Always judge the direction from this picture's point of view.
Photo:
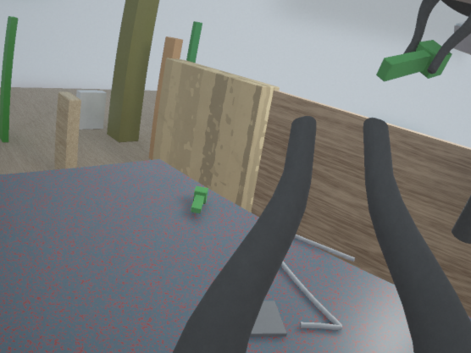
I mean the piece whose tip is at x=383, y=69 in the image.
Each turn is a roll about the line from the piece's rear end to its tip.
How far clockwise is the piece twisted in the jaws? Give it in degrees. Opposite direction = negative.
19
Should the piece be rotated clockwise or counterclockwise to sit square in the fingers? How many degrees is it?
19 deg counterclockwise
